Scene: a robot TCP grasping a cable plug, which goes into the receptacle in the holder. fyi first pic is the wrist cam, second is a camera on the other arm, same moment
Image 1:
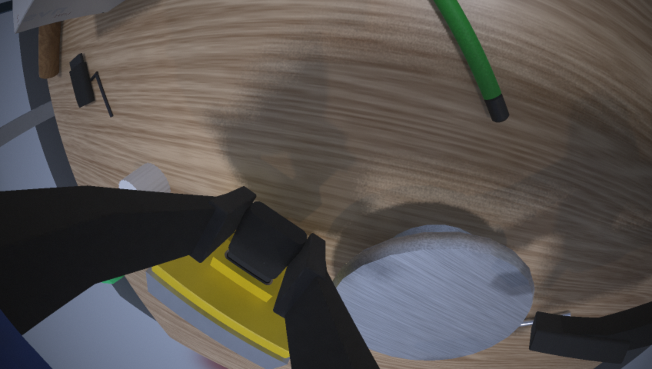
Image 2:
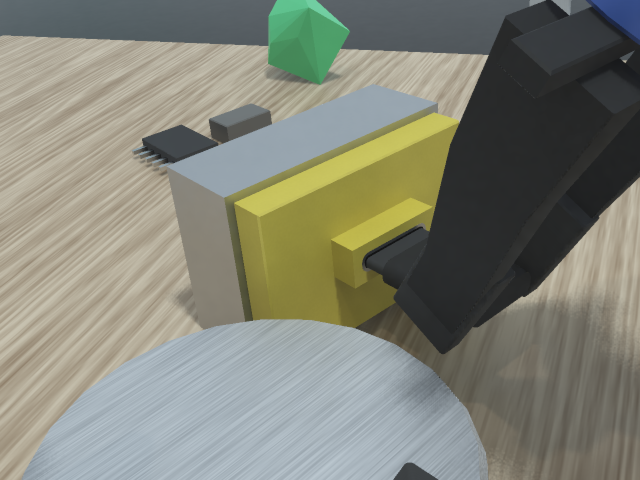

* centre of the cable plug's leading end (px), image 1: [249, 267]
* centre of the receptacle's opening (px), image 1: [248, 267]
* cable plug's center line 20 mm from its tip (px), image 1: [260, 250]
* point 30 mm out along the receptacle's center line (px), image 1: [266, 240]
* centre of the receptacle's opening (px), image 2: [394, 246]
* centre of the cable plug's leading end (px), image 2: [395, 247]
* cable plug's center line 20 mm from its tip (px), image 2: [439, 268]
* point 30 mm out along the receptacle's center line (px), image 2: [462, 279]
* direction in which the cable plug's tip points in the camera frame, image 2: [-0.65, -0.34, 0.68]
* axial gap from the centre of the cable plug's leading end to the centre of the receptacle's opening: 0.2 mm
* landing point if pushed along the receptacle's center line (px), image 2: [394, 247]
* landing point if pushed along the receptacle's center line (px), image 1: [249, 267]
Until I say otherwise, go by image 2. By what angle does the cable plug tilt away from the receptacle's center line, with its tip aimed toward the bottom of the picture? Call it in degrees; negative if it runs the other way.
0
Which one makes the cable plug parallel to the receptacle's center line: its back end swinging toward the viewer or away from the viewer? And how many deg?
0 deg
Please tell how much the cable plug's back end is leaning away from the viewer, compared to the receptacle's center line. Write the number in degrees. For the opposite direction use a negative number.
0
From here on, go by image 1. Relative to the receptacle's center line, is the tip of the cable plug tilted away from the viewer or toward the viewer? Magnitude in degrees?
0 deg
